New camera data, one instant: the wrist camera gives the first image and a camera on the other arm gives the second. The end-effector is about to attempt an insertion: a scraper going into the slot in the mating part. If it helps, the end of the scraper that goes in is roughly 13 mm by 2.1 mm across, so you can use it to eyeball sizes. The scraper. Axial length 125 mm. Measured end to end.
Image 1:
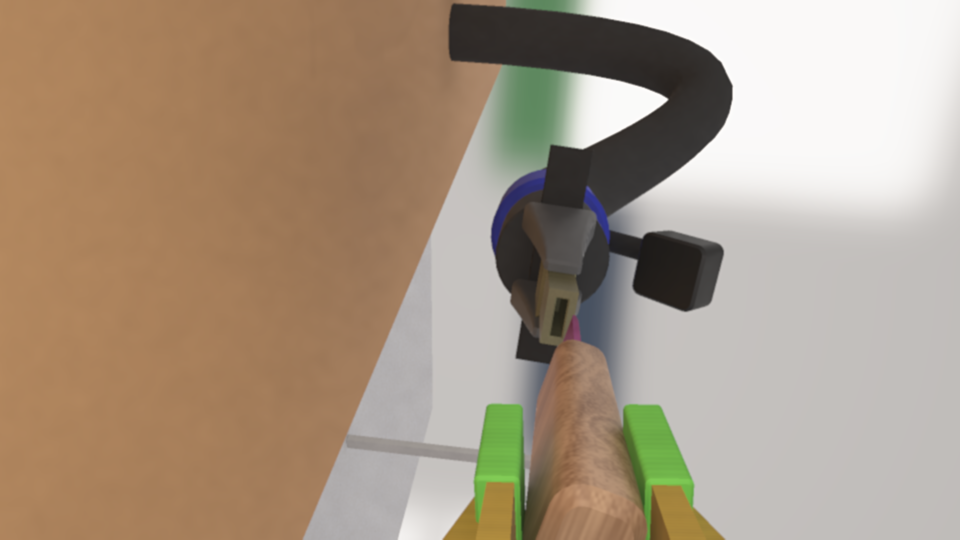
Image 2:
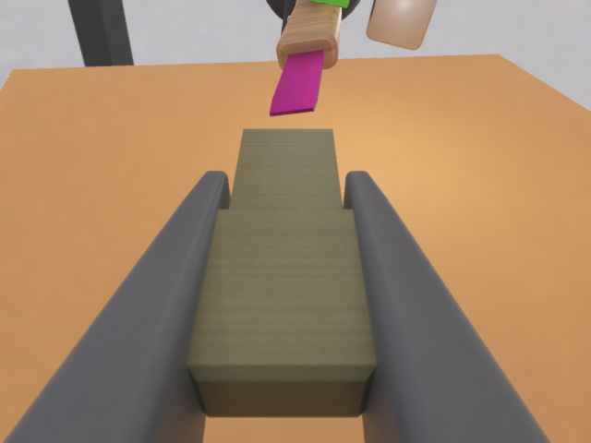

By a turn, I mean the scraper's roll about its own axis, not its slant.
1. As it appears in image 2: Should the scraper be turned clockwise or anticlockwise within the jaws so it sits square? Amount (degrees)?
Clockwise, 21 deg
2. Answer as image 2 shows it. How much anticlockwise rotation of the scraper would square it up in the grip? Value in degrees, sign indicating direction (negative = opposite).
-21
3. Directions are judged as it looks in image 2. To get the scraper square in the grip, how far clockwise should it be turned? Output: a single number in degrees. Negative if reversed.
21
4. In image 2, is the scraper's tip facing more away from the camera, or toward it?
Toward
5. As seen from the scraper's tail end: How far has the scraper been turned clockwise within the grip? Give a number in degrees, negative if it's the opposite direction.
21
